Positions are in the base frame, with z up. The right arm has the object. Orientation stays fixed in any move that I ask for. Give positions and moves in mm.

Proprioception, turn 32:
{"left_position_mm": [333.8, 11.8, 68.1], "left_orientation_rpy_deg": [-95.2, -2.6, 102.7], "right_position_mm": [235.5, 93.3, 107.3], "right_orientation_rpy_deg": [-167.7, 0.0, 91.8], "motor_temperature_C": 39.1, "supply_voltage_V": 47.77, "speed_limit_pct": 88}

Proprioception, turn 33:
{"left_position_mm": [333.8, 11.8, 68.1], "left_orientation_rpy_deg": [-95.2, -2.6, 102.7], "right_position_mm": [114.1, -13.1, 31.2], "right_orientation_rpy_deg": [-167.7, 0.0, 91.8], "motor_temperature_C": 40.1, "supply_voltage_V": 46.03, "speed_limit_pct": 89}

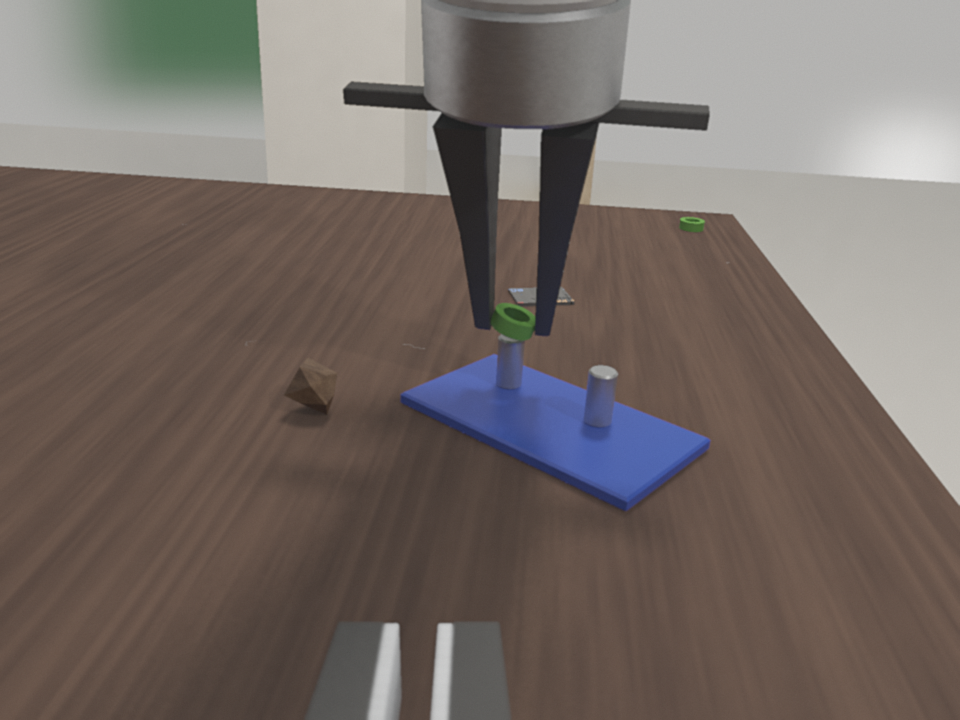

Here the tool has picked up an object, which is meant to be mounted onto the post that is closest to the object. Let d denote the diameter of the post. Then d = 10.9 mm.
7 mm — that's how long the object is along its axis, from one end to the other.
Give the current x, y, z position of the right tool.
[114.1, -13.1, 31.2]

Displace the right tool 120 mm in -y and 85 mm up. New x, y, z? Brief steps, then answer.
Now at [114.1, -13.1, 31.2]
Move by [0.0, -120.0, 85.0]
x: 114.1 + 0.0 = 114.1
y: -13.1 - 120.0 = -133.1
z: 31.2 + 85.0 = 116.2
So: [114.1, -133.1, 116.2]
